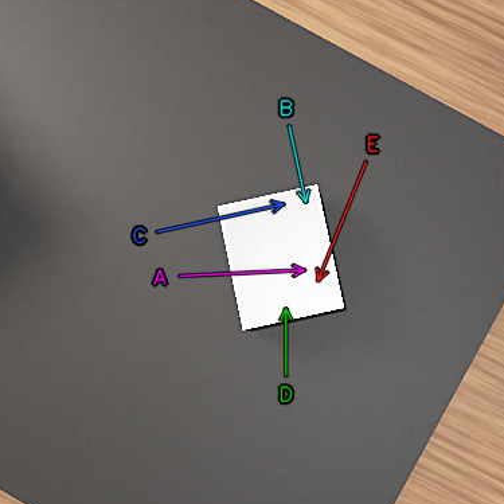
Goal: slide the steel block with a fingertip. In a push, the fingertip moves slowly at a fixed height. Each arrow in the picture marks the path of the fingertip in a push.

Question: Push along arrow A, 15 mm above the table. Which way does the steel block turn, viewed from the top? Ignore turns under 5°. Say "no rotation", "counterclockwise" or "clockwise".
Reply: counterclockwise
